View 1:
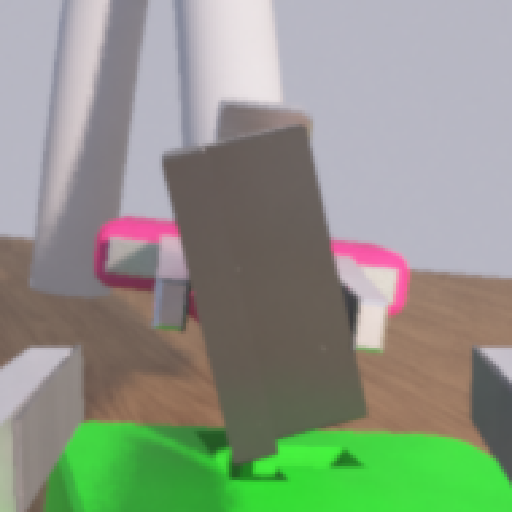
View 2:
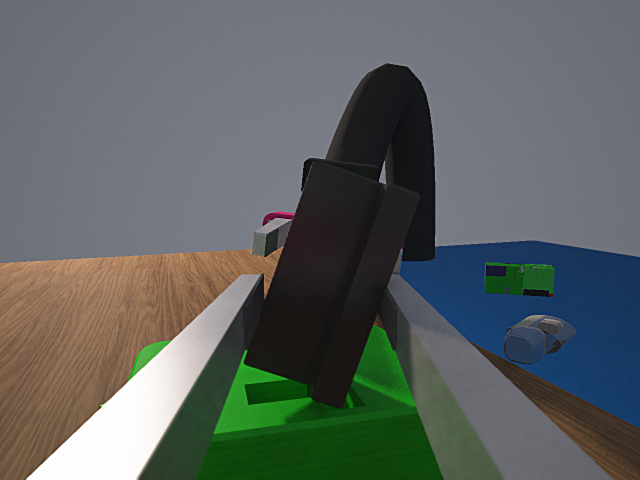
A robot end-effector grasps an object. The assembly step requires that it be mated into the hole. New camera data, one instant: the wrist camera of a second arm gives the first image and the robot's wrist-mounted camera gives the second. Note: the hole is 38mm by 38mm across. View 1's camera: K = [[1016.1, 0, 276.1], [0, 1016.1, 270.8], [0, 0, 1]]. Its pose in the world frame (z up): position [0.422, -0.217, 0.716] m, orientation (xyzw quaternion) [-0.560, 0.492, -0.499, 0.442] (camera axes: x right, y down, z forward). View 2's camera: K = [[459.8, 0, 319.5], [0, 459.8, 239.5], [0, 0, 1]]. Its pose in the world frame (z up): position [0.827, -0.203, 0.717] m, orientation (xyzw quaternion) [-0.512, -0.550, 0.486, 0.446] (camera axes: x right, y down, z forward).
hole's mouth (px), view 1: [285, 455]
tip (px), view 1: [297, 427]
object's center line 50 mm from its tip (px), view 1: [253, 234]
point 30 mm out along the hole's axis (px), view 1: [300, 337]
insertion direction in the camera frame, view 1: [-0.12, 0.99, 0.11]
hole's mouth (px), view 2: [298, 388]
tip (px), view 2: [291, 373]
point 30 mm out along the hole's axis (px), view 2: [297, 307]
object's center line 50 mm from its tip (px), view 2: [338, 241]
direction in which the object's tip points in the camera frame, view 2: [-0.33, 0.94, 0.07]
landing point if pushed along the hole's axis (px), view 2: [291, 391]
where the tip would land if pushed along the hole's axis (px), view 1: [294, 453]
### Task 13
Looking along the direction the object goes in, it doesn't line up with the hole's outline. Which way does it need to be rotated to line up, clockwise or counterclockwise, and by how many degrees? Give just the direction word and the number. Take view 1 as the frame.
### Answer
counterclockwise 11.6
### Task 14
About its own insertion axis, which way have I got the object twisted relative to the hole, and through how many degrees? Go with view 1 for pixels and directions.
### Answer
Clockwise, through 11.6 degrees.
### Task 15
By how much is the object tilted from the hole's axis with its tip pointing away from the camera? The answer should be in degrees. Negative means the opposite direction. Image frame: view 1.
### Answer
5.2
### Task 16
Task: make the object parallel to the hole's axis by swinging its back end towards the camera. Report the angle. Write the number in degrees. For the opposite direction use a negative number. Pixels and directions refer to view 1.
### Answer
-5.2
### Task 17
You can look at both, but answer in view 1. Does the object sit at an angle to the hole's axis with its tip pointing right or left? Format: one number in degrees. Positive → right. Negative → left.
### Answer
19.4
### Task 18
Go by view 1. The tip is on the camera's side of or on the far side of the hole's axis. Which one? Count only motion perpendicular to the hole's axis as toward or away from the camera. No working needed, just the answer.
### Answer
far side
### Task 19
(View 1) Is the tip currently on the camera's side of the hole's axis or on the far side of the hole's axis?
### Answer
far side
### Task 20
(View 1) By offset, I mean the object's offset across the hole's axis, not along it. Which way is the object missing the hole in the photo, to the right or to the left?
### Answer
It's missing it to the right.
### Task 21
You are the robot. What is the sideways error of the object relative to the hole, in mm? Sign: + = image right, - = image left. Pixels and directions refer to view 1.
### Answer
+2 mm
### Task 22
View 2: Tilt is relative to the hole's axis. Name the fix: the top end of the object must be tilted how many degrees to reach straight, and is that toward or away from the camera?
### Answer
1.7 degrees toward the camera
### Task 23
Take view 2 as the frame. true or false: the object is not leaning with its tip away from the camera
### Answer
true
